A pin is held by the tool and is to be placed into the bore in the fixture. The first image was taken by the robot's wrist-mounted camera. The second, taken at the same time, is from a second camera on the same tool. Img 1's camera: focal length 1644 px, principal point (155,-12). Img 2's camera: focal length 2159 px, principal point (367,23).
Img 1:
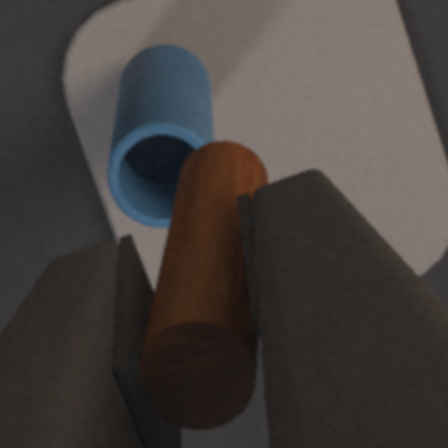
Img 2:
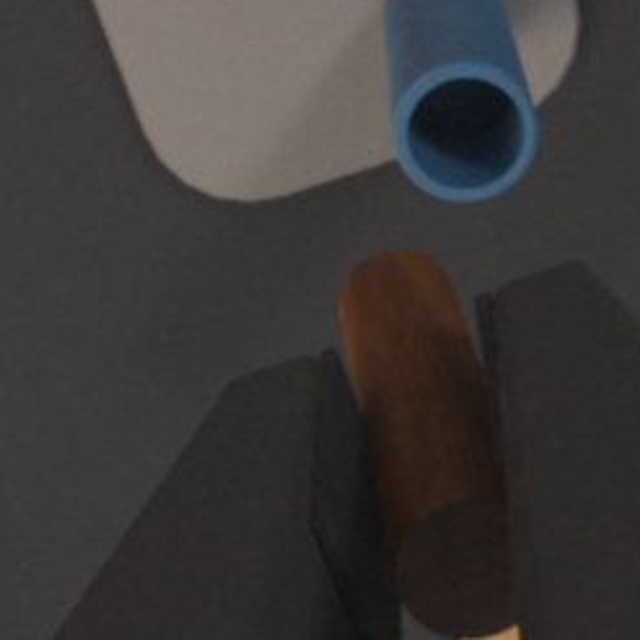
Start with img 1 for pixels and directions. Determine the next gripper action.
Swing the pin's back end 4° right, pivoting on its tip. Shift the pin 0.007 m left and 0.006 m to the far side. Then slide it straight in.

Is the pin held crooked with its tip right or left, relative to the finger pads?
Right
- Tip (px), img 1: (224,182)
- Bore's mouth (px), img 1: (162,176)
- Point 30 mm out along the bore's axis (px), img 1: (159,271)
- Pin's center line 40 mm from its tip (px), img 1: (199,357)
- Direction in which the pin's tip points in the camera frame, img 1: [0.09, -0.23, 0.97]
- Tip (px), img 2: (397,304)
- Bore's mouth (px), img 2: (465,133)
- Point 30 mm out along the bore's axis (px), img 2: (489,262)
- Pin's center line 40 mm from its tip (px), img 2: (465,544)
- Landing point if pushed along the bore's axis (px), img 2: (390,204)
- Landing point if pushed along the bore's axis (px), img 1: (218,122)

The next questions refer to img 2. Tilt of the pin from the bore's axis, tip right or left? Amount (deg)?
Left, 4°

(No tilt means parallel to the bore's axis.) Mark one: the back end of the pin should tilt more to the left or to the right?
left
